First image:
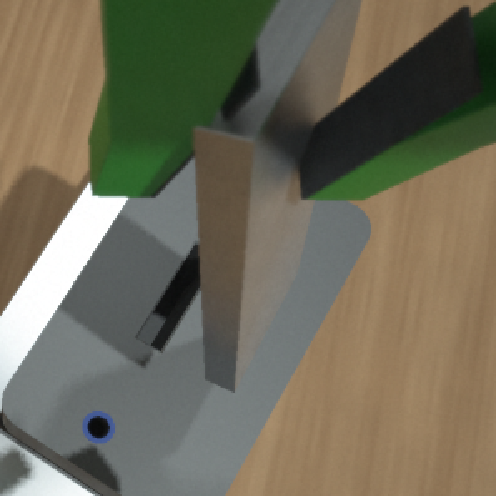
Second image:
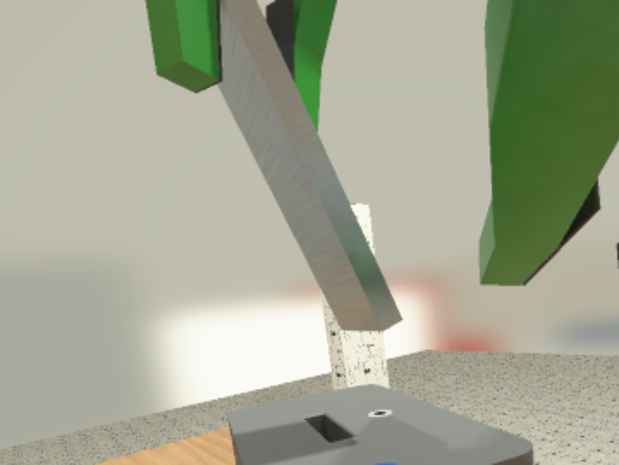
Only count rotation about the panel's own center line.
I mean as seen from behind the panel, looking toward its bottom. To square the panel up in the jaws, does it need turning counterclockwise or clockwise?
Counterclockwise

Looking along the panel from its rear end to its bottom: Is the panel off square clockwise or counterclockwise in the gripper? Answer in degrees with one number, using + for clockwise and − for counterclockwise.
35

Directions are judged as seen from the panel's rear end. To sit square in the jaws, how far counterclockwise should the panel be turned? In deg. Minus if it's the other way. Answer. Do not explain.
35
